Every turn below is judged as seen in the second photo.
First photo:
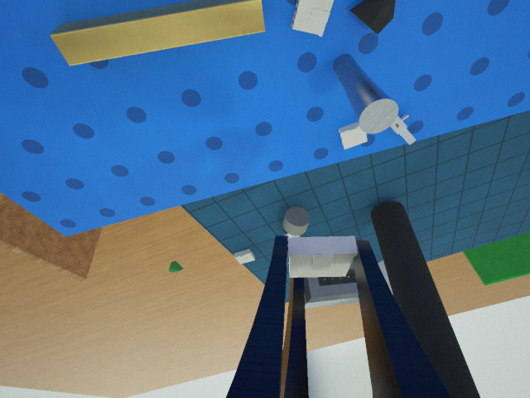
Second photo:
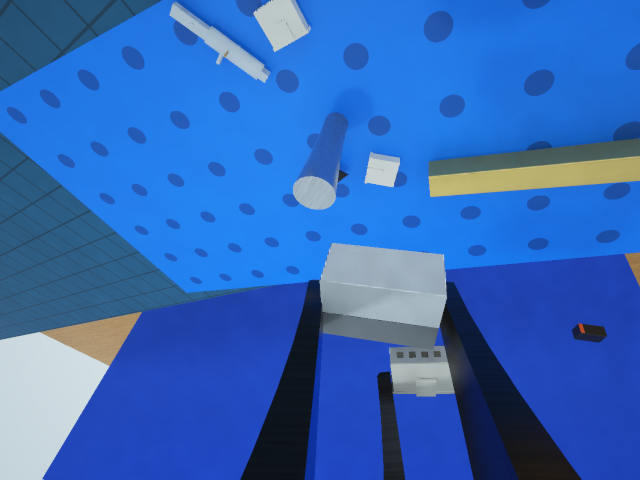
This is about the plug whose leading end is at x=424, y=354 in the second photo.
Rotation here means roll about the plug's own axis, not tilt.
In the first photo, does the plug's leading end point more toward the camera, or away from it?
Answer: away
